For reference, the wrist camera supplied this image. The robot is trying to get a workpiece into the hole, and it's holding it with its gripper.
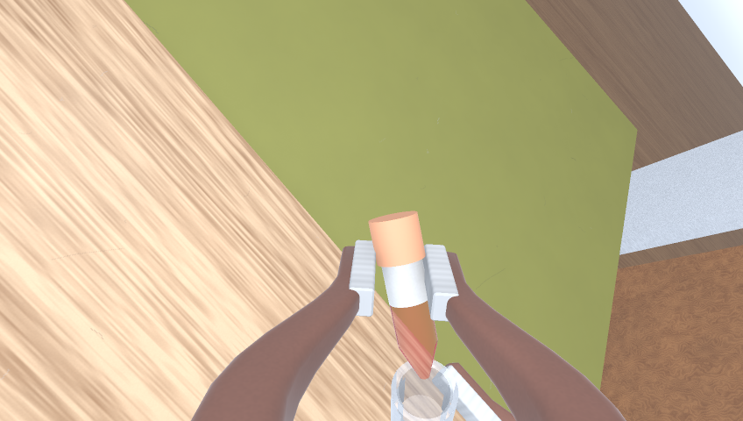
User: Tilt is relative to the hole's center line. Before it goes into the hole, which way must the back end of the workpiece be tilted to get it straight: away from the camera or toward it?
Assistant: The back end must be tilted 35° toward the camera.

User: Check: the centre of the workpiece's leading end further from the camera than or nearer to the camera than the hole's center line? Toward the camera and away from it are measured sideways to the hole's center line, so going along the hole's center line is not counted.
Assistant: further

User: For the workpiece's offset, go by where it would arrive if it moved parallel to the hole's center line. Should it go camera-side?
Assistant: Yes.

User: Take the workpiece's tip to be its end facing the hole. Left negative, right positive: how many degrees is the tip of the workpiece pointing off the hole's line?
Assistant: 17°
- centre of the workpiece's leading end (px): x=424, y=376
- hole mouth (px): x=424, y=389
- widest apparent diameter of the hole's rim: 54 px
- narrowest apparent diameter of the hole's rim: 50 px
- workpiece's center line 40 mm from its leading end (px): x=398, y=248
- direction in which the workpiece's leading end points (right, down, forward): [0.20, 0.97, 0.10]
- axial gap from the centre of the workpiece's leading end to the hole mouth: 3 mm
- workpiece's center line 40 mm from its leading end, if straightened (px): x=434, y=298
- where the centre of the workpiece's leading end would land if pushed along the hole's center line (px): x=424, y=380
